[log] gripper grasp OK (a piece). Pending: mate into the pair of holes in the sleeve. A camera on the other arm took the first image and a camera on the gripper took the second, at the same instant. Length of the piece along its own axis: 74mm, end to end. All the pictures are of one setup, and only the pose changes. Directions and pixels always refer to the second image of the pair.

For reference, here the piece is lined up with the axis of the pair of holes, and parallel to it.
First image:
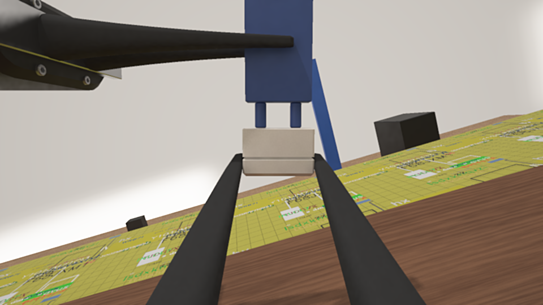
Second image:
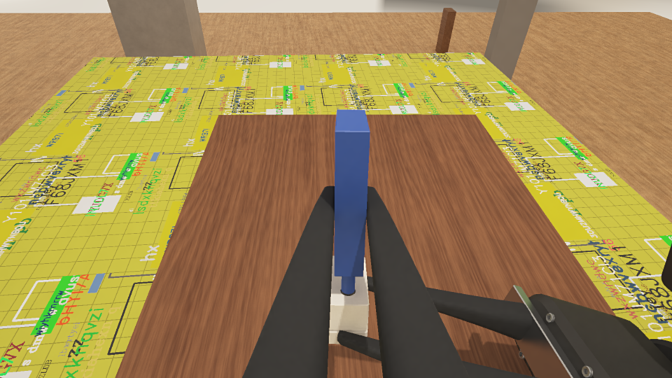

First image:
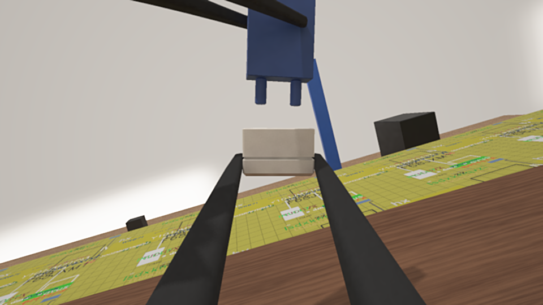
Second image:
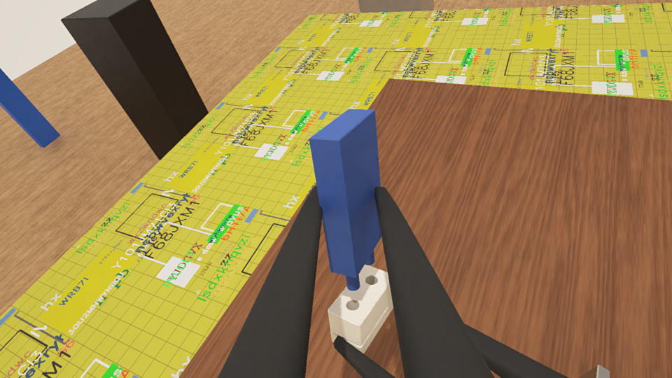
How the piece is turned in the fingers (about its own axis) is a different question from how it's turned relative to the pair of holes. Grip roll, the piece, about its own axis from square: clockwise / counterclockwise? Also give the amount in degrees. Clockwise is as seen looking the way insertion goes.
25 degrees clockwise
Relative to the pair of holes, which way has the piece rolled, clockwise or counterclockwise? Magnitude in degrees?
8 degrees counterclockwise
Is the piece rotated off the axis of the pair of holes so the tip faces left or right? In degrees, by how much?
3 degrees right
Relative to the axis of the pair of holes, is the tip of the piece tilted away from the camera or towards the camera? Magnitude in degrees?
3 degrees towards
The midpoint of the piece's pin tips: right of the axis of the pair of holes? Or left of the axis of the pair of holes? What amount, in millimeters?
0.0 mm
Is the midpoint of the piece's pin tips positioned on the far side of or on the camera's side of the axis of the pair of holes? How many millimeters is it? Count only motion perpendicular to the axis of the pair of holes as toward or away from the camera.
0.1 mm to the camera's side
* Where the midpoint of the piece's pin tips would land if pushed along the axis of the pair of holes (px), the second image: (362, 292)

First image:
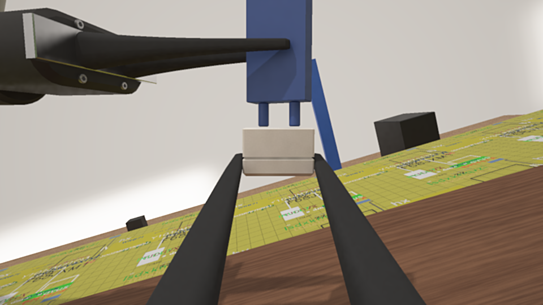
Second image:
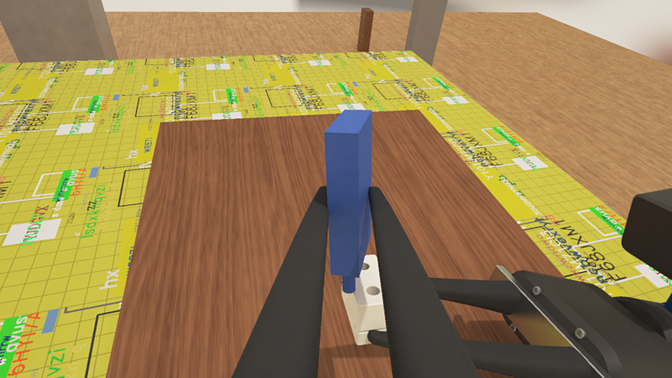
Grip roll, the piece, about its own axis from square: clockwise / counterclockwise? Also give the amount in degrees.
12 degrees clockwise
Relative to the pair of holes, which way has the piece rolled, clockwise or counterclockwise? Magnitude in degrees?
24 degrees clockwise
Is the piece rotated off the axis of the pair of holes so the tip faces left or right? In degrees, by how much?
2 degrees right
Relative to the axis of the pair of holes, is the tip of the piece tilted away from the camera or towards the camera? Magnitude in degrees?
1 degree away
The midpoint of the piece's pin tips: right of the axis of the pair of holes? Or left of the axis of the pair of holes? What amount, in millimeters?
6.9 mm left
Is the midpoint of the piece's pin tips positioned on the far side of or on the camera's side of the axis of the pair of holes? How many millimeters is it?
1.4 mm to the camera's side
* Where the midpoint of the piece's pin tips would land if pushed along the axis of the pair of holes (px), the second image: (352, 278)
